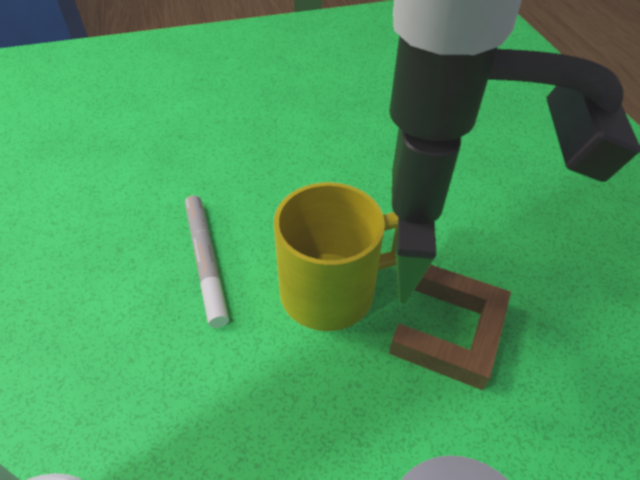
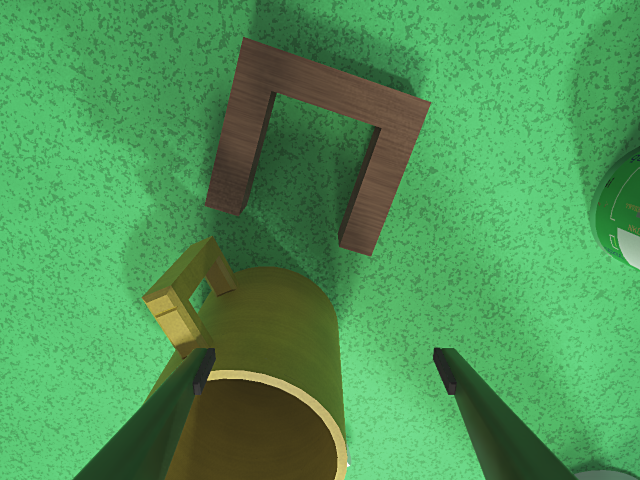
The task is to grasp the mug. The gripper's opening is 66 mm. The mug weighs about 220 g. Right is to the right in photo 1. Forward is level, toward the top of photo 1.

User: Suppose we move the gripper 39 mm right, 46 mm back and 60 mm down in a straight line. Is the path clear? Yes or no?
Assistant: Yes
